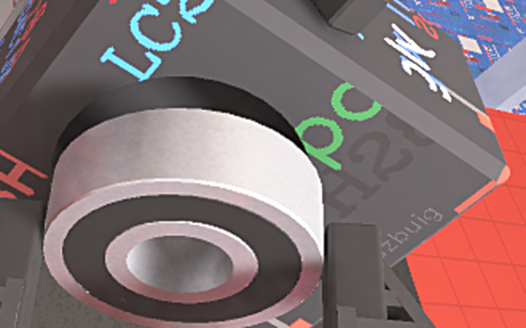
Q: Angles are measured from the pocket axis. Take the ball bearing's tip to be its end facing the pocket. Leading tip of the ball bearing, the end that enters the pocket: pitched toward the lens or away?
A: Toward the lens

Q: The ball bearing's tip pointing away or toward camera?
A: toward

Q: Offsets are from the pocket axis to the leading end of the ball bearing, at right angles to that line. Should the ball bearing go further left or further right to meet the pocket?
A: left

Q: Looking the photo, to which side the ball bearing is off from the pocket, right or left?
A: Right

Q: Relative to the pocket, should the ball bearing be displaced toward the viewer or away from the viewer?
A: Away from the viewer

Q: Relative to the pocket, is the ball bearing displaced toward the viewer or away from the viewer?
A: Toward the viewer

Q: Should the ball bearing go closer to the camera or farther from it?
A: Farther

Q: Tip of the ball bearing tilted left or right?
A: Right
